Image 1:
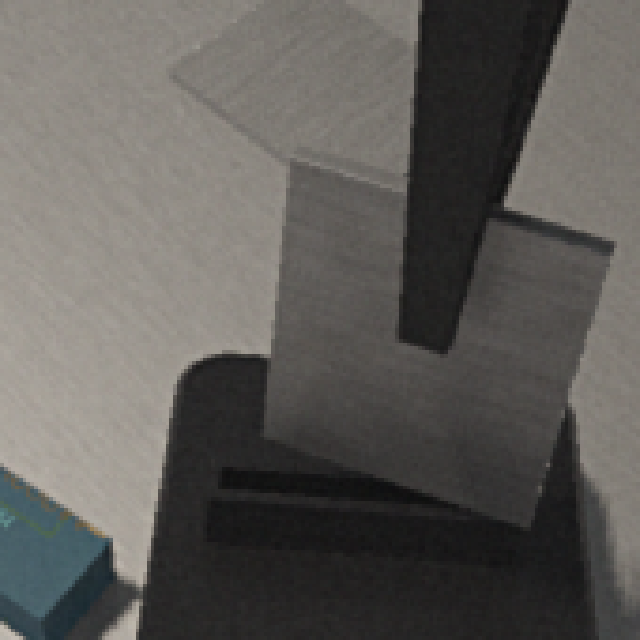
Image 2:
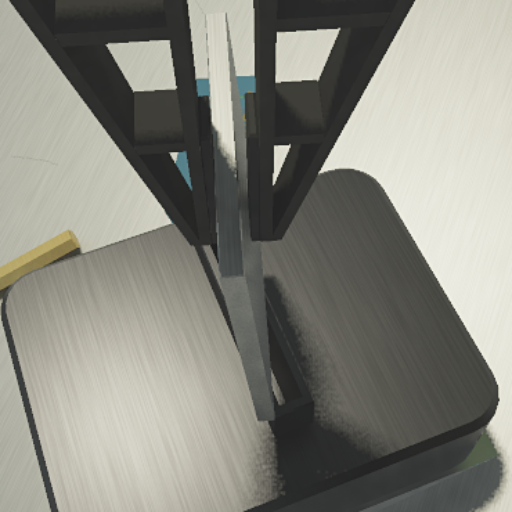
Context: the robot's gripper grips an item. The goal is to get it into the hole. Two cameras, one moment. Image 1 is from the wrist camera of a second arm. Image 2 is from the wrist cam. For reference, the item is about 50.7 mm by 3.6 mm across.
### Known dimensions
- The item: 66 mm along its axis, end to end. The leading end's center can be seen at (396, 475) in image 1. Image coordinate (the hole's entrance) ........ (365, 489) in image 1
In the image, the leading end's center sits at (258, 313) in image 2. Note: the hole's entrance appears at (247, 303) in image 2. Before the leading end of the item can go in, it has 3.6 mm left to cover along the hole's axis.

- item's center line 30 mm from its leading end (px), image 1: (419, 361)
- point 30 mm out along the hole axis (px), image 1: (380, 367)
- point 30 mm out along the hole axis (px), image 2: (242, 231)
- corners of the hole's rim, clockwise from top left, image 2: (199, 221), (220, 214), (303, 396), (279, 405)
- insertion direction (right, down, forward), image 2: [0.05, 0.49, 0.87]
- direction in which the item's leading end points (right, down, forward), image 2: [0.11, 0.45, 0.89]
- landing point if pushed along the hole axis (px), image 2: (258, 320)
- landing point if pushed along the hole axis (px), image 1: (394, 489)
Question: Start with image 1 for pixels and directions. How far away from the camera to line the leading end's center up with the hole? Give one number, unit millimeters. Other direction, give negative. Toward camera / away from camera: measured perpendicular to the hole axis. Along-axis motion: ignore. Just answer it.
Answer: -1.0
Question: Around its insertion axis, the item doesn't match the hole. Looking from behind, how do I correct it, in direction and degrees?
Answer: Counter-clockwise by 18°
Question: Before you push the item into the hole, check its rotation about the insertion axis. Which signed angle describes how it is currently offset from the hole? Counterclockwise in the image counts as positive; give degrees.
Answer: -18°
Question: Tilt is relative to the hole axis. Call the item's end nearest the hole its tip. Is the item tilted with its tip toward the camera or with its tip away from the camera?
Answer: It's tilted 4° with its tip away from the camera.
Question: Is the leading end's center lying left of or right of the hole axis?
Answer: right
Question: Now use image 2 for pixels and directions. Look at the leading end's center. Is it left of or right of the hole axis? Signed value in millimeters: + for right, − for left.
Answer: 2.2
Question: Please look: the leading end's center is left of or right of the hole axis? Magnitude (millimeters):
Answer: right, 2.2 mm
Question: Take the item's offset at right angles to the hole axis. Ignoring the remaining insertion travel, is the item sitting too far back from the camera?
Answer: No.
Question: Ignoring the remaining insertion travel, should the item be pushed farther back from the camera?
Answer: Yes.
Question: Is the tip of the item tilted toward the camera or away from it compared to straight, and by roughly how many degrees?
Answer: Away from the camera, 3°
